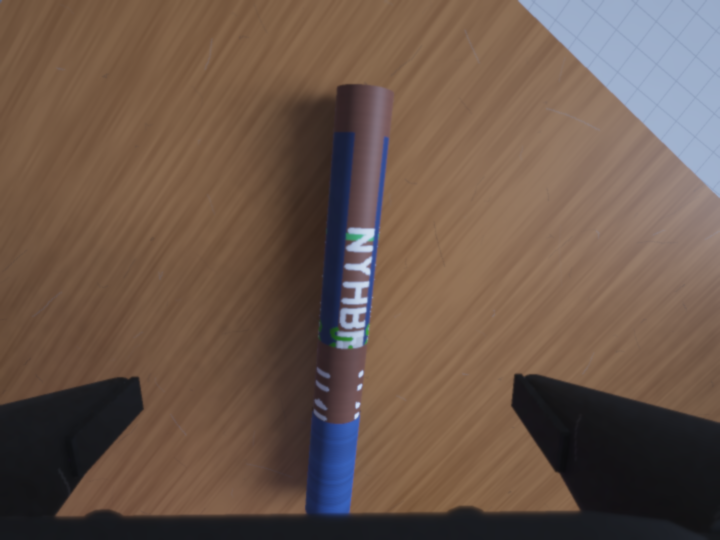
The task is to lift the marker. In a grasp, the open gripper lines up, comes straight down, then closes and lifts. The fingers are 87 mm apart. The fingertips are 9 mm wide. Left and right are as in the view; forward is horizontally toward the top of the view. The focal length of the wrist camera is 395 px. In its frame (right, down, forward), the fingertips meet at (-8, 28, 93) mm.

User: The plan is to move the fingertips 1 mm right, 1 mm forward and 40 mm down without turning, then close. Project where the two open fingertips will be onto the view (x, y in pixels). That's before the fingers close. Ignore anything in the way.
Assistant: (208, 325) and (470, 323)

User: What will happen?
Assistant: It's held firmly, and lifts cleanly.
